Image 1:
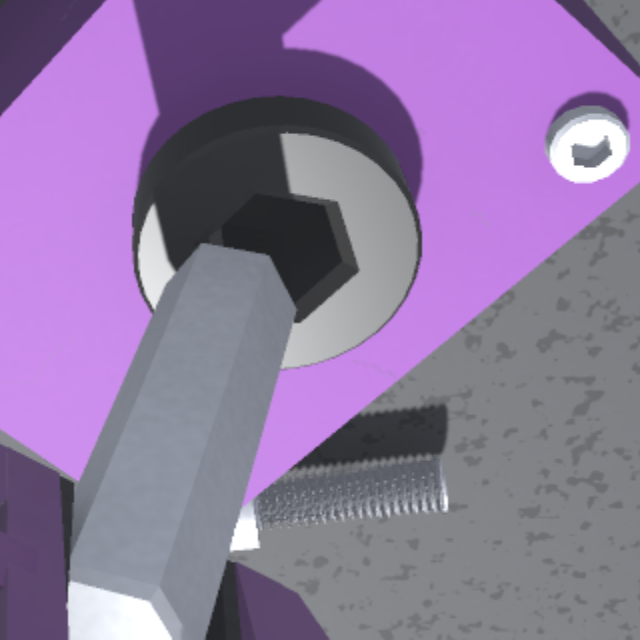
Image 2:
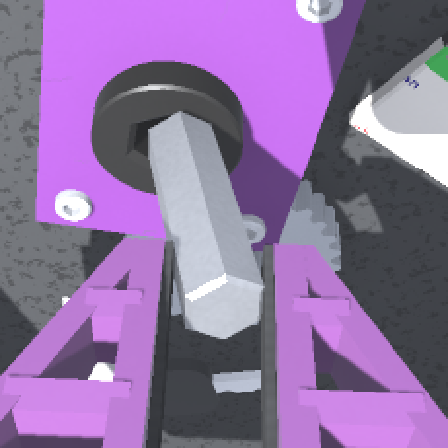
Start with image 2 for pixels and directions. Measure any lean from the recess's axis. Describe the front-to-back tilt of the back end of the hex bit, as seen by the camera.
Leaning toward the camera
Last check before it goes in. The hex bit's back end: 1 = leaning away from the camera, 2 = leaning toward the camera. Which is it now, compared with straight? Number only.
2
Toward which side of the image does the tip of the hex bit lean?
Left
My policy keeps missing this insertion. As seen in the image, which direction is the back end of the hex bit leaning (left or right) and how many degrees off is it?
Right, 11 degrees
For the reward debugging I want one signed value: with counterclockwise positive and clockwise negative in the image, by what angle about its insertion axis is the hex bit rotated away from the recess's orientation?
8°
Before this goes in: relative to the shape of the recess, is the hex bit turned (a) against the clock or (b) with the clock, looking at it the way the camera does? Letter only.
a
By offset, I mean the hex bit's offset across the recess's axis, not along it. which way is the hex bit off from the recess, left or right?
right
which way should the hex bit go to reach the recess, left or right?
left
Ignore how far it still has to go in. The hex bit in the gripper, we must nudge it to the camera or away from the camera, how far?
Away from the camera, 3.2 mm.
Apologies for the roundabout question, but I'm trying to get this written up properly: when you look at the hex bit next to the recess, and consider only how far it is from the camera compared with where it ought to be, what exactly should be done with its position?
Move it farther from the camera
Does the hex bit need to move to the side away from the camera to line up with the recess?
Yes
